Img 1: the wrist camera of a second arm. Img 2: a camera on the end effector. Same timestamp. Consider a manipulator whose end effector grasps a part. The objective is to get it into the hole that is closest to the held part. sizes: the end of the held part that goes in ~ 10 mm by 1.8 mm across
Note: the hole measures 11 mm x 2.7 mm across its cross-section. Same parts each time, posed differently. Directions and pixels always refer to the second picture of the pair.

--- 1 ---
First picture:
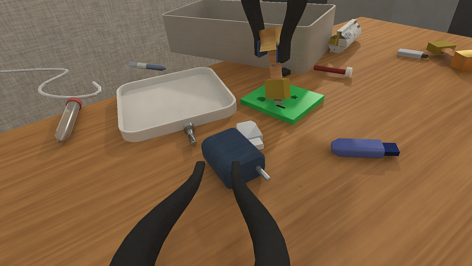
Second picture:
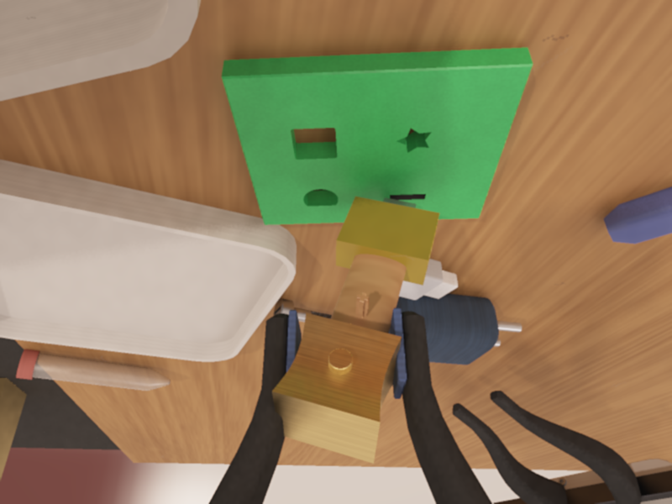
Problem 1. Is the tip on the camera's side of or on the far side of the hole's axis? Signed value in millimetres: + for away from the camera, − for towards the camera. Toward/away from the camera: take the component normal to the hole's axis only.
0.1

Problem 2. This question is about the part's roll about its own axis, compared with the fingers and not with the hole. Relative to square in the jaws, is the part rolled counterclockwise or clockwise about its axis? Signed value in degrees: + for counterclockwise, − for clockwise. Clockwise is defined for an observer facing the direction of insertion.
-2

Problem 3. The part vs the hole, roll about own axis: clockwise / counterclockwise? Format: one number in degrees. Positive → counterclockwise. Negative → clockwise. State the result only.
-1

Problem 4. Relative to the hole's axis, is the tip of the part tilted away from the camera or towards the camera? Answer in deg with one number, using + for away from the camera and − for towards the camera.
16
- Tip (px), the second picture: (400, 202)

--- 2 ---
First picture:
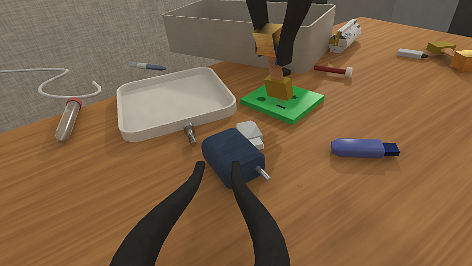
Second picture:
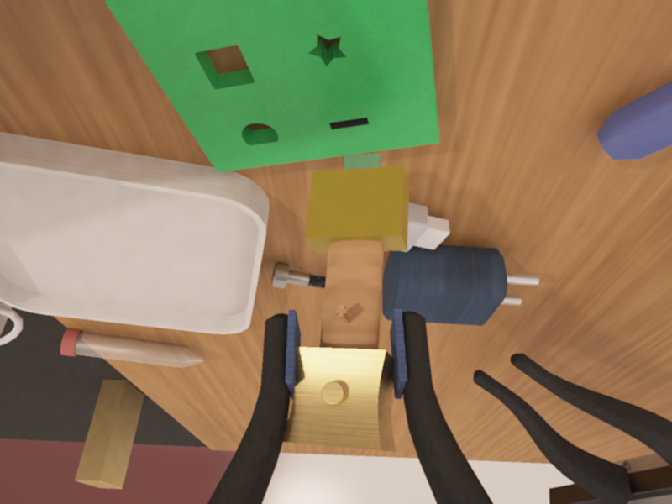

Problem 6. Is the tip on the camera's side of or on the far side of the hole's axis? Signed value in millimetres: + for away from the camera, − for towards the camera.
3.0

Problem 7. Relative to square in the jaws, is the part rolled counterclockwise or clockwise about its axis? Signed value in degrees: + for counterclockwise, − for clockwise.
14

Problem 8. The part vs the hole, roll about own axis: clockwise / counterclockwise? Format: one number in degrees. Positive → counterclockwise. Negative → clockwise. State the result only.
2

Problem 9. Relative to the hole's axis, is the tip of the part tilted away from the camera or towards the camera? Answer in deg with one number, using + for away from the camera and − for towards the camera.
-10
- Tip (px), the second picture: (362, 155)

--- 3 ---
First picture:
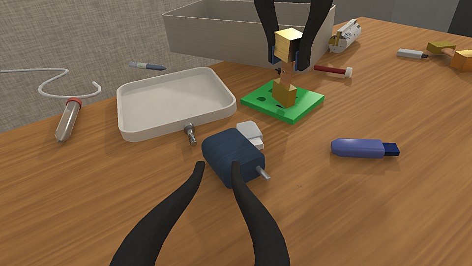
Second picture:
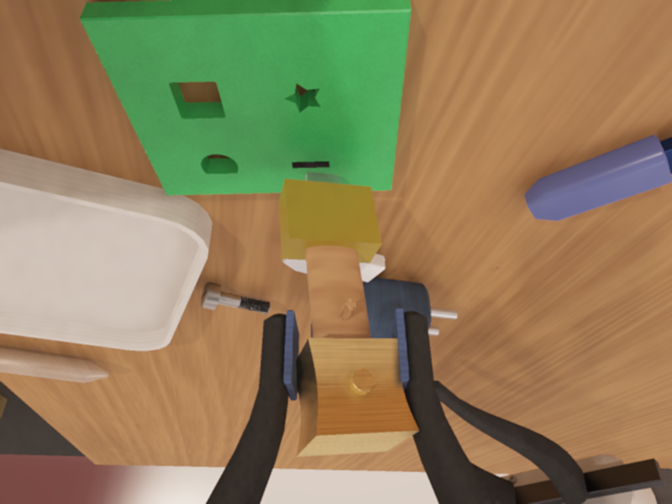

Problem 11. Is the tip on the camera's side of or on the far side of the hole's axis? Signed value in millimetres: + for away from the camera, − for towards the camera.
1.8

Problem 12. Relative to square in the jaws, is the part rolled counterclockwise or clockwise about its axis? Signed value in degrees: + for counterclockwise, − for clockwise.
-17

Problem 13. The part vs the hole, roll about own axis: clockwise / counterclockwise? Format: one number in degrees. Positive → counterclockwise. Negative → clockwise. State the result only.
-17

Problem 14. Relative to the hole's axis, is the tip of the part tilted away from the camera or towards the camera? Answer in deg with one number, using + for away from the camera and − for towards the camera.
0
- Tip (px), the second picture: (322, 175)
